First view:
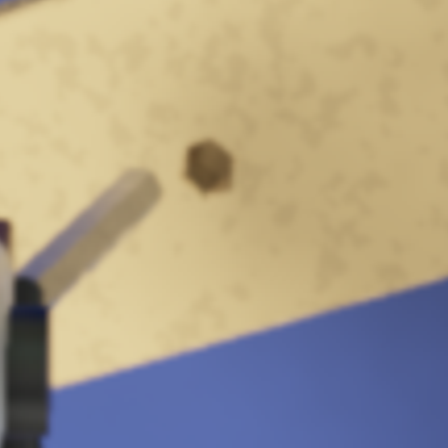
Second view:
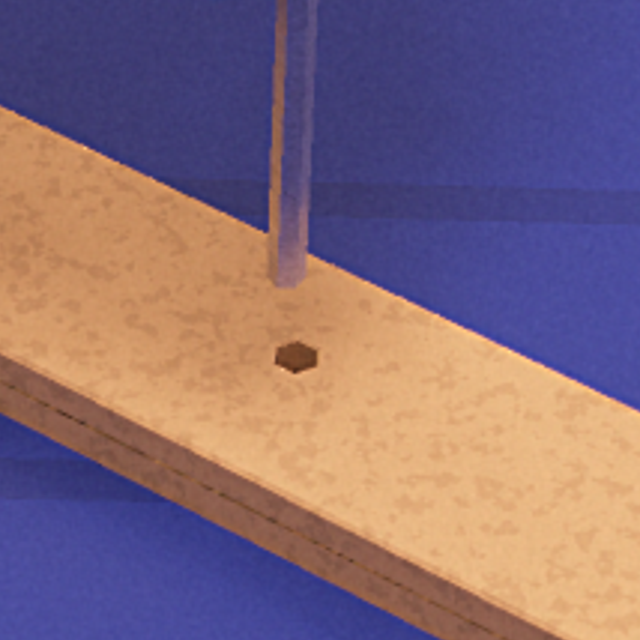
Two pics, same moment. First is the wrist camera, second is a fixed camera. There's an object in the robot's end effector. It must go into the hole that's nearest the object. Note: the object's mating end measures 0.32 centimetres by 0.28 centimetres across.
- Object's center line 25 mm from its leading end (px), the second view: [295, 43]
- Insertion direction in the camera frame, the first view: [0.33, -0.17, 0.93]
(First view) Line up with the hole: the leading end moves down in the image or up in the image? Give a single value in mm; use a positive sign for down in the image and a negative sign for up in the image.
2.0
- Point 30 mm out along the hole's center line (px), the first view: [41, 332]
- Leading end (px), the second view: [286, 278]
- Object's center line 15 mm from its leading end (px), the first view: [55, 270]
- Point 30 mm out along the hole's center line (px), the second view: [307, 81]
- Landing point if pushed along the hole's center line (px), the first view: [194, 138]
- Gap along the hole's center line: 10.4 mm
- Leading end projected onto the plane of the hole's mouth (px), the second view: [282, 370]
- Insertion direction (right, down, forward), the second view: [-0.05, 0.78, 0.62]
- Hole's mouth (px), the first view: [208, 167]
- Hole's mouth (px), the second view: [296, 355]
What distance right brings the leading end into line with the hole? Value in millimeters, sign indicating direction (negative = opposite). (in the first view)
1.0
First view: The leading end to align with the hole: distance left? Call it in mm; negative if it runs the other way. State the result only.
-1.0
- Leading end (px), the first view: [141, 188]
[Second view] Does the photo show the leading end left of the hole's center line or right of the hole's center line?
Left
